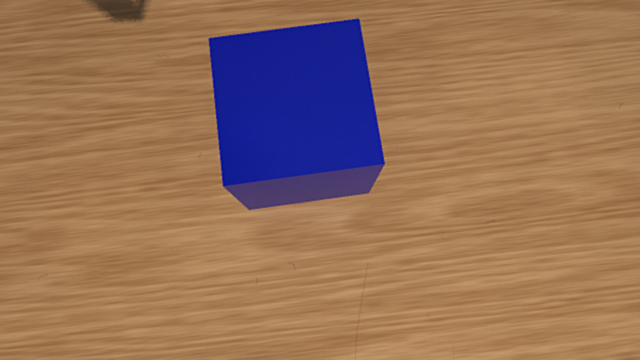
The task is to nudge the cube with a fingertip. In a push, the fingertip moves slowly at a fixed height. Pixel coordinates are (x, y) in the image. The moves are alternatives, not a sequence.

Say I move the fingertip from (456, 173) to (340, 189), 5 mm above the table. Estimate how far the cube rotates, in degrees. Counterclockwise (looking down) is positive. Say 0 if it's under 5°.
-34

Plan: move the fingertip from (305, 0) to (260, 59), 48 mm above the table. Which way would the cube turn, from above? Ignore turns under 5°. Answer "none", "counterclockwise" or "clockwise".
counterclockwise

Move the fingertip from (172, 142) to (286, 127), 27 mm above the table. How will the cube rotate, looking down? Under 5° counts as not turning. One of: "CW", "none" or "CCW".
none
